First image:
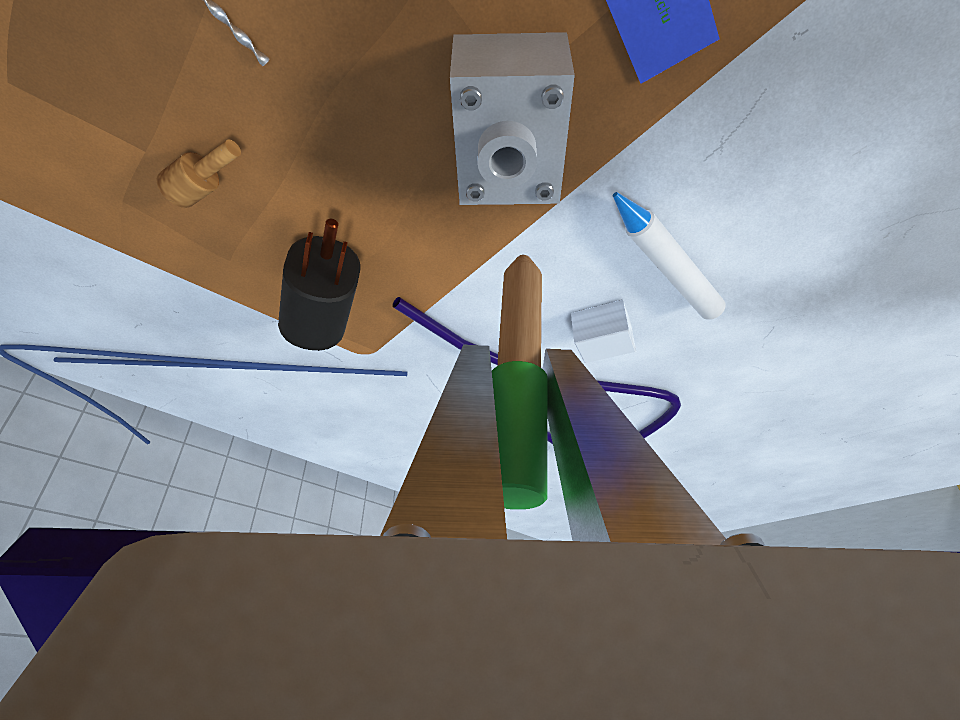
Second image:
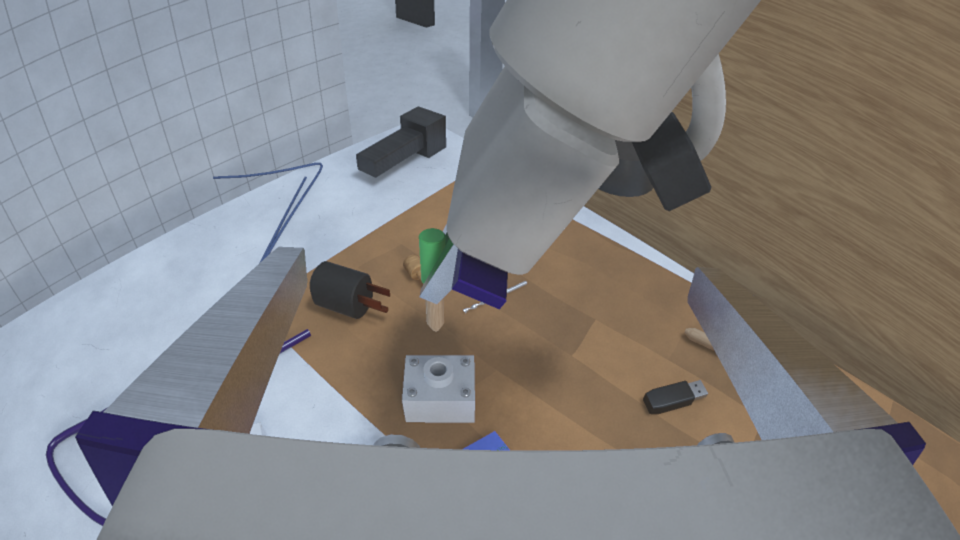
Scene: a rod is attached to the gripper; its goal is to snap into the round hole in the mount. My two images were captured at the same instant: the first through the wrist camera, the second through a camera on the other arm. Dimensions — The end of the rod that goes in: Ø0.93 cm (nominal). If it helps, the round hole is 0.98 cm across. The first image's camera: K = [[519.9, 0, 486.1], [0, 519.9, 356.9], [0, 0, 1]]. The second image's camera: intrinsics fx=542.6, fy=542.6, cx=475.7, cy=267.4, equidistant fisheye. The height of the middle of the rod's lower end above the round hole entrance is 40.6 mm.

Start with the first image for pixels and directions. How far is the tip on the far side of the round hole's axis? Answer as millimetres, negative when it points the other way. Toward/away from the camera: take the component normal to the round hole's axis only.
-0.3

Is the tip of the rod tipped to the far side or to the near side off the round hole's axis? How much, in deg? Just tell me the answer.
Far side, 1°

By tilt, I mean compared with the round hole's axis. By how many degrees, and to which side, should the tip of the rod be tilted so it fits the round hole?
4° to the left

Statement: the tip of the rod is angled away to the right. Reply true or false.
true

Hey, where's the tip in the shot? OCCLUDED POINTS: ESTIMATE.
(523, 260)

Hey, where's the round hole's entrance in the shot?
(507, 163)

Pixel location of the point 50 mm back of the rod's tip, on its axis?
(515, 442)

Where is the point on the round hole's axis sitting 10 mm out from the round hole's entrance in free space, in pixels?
(507, 184)

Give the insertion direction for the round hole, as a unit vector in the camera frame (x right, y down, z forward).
[0.01, -0.82, 0.57]

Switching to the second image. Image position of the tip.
(435, 328)

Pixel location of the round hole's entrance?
(438, 368)

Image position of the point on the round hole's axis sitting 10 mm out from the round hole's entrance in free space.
(437, 358)

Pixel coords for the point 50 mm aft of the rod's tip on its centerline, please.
(432, 254)

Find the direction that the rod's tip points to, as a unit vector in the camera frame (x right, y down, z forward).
[-0.02, 0.77, 0.63]

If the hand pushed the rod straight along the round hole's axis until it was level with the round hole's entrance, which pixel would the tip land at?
(438, 373)

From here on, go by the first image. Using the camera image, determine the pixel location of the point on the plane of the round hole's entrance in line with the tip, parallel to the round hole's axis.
(518, 161)

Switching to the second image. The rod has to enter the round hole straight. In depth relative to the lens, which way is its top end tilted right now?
Away from the lens

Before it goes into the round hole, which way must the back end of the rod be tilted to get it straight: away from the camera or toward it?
The back end must be tilted 4° toward the camera.
